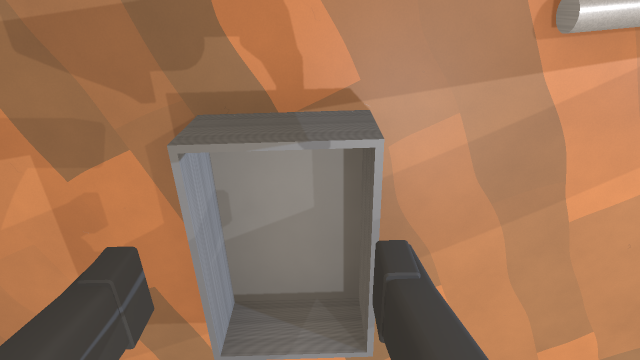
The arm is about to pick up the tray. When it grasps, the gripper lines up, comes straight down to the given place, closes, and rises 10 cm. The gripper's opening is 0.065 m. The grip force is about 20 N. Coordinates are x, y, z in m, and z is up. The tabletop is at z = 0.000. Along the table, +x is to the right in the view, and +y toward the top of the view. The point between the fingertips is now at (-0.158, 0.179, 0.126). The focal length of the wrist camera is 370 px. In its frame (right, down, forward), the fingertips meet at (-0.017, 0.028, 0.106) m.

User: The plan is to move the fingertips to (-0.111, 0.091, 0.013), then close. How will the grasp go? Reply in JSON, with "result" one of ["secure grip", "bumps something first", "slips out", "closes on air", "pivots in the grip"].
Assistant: {"result": "secure grip"}

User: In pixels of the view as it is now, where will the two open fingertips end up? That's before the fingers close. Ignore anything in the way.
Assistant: (314, 266) and (411, 263)

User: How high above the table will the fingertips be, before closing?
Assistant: 0.013 m

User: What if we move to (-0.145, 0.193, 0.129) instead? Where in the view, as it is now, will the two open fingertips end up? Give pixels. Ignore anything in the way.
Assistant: (181, 242) and (429, 236)

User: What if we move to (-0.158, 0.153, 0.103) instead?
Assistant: (185, 293) and (360, 288)

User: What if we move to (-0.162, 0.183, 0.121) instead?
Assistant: (138, 254) and (360, 249)

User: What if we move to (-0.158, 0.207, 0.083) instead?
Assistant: (179, 135) and (361, 130)

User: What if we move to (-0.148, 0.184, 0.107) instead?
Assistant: (198, 227) and (397, 222)

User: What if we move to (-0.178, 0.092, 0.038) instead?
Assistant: (203, 292) and (311, 289)
